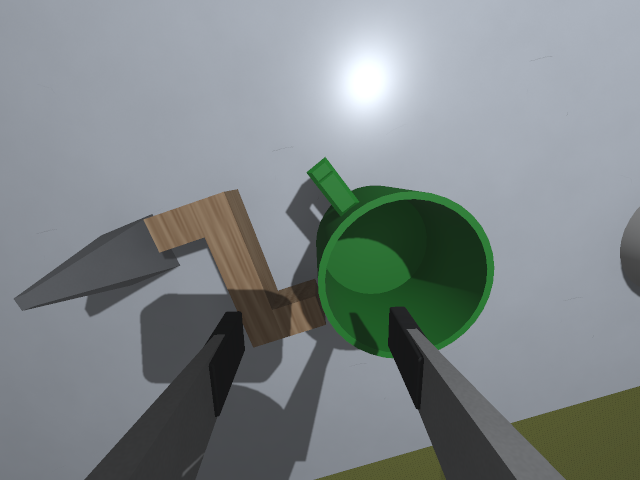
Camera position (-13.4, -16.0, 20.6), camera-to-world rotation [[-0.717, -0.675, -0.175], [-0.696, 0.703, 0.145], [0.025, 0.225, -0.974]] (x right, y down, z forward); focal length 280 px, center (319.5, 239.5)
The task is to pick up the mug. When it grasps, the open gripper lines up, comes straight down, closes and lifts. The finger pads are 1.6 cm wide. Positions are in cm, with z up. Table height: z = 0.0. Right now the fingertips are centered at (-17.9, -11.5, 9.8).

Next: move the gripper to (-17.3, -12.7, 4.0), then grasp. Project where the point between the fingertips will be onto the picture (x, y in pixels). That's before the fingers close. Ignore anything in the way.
(321, 259)

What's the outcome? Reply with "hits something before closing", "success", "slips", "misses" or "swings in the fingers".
success
